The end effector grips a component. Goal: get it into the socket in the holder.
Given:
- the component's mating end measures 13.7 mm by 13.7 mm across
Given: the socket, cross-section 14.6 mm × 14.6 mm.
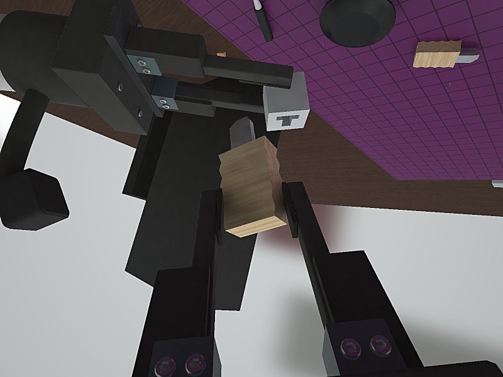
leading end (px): (244, 122)
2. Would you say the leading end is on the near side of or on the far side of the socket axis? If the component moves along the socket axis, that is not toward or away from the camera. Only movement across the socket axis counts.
near side
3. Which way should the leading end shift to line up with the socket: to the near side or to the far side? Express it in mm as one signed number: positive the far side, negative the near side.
17.2
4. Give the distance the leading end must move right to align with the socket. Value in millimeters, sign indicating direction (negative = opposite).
26.6
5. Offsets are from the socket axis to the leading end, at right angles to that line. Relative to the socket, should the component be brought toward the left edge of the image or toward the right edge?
It should be brought toward the right edge.
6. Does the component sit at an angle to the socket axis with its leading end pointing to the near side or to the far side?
far side
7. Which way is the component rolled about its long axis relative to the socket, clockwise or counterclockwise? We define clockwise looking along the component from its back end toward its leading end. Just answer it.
counterclockwise
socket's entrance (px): (287, 121)
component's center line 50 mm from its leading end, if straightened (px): (252, 202)
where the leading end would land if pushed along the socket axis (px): (243, 114)
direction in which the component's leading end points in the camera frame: [-0.10, -0.88, 0.47]
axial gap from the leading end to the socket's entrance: 5.4 mm
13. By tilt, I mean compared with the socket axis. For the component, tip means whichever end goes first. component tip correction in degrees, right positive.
2
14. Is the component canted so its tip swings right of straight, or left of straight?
Left
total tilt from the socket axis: 14°
